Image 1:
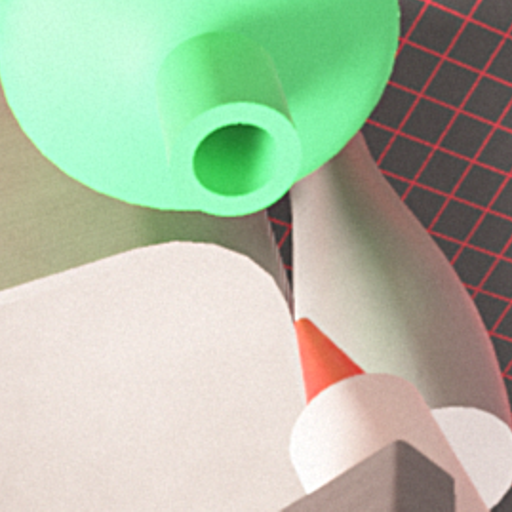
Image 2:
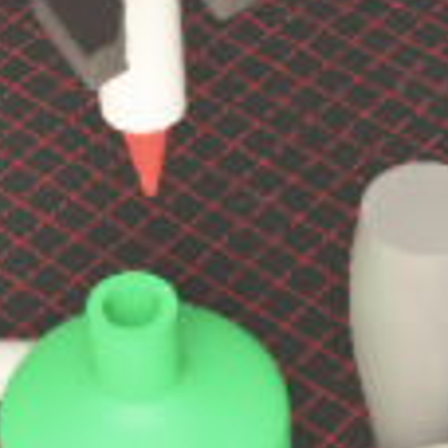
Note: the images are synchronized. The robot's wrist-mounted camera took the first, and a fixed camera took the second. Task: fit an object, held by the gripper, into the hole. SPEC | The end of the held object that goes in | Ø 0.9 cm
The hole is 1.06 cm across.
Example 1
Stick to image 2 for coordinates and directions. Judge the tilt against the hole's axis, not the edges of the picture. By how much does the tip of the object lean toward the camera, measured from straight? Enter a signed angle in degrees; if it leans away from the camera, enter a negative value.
7.6°
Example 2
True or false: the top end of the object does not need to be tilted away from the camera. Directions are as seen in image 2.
True
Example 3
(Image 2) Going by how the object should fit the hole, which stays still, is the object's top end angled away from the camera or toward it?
The top end is angled 7.6 degrees away from the camera.
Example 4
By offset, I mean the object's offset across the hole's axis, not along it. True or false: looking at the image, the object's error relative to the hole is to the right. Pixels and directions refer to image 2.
True
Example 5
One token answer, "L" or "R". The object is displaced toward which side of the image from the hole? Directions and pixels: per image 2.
R
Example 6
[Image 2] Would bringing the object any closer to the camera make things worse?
No
